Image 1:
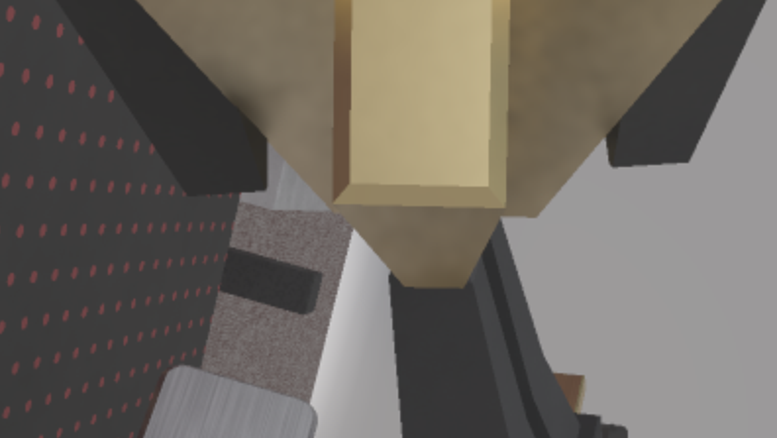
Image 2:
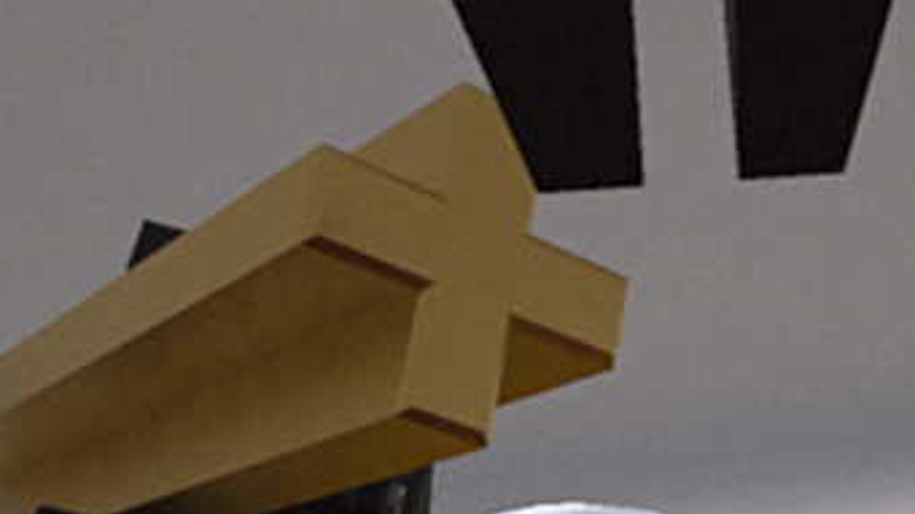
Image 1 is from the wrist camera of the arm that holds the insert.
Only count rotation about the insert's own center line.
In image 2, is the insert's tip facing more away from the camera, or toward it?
toward

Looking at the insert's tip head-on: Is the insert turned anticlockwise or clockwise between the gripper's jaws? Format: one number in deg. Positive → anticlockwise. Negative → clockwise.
5
